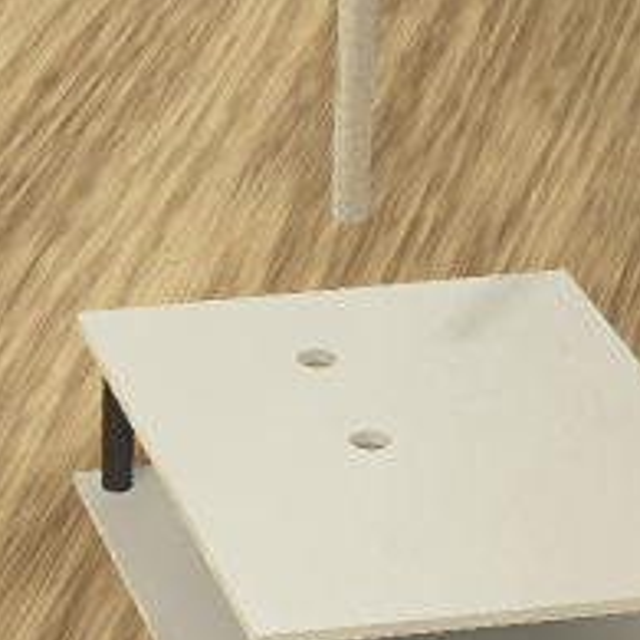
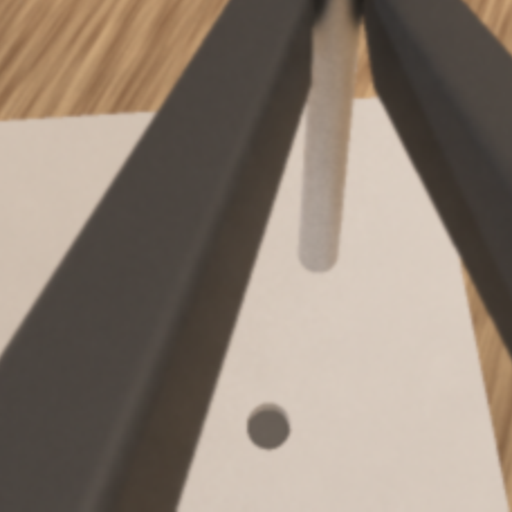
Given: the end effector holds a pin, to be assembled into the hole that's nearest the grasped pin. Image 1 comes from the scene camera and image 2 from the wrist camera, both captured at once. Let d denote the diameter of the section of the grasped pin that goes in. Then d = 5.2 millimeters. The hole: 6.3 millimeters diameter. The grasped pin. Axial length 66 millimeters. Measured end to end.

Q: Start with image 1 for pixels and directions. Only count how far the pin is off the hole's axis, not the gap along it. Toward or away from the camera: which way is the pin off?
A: Toward the camera
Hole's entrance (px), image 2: (268, 426)
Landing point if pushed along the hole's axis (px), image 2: (307, 390)
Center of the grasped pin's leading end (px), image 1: (349, 217)
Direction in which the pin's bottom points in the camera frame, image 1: [0.02, 0.91, 0.41]
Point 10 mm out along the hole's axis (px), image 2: (269, 394)
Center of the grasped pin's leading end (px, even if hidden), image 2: (318, 255)
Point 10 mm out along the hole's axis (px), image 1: (373, 377)
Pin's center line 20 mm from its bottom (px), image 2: (324, 167)
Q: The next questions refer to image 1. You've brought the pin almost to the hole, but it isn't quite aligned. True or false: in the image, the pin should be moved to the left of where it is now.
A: False
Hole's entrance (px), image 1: (370, 440)
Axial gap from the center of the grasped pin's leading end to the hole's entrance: 37.6 mm
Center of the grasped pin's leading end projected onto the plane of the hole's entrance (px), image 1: (339, 457)
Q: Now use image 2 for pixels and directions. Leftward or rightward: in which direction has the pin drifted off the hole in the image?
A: Rightward
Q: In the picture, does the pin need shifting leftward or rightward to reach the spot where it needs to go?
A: It needs shifting leftward.
